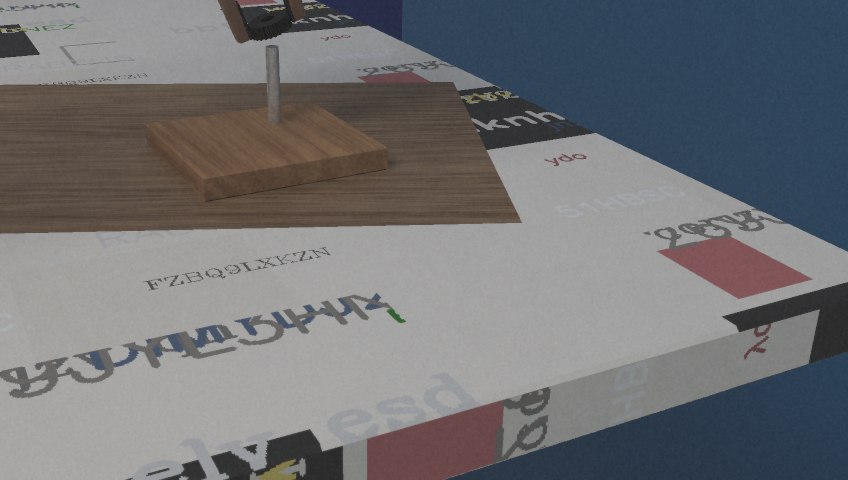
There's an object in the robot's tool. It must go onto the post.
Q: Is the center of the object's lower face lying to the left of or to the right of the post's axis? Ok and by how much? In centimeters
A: 0.0 cm

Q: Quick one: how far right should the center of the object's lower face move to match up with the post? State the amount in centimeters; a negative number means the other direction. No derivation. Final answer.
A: 0.0

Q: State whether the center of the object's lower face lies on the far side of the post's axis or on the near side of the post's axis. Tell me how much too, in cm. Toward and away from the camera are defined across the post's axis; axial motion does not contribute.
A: Unclear from this view: probably between 0.0 cm and 1.1 cm to the far side. A closer look or another angle would help.

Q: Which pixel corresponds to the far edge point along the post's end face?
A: [271, 45]

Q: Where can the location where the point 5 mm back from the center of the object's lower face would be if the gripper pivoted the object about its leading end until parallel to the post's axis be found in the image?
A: [271, 21]

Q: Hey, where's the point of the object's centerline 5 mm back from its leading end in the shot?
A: [268, 22]

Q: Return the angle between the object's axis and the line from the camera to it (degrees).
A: 72

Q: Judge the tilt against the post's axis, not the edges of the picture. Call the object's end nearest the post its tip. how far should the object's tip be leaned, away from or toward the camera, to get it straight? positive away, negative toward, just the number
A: -7°

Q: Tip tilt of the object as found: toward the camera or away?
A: As found, the tip is tilted 7° away from the camera.

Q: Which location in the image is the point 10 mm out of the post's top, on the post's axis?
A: [271, 28]

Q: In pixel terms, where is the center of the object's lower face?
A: [271, 31]

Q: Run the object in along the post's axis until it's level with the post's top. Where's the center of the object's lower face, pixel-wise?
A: [272, 45]

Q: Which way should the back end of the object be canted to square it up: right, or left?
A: It should be canted right.

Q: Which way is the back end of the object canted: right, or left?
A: It's canted left.

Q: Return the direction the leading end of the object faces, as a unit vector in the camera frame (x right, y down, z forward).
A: [0.27, 0.80, 0.53]

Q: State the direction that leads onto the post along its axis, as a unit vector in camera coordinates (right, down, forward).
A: [-0.02, 0.91, 0.41]

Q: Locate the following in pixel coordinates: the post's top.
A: [271, 46]
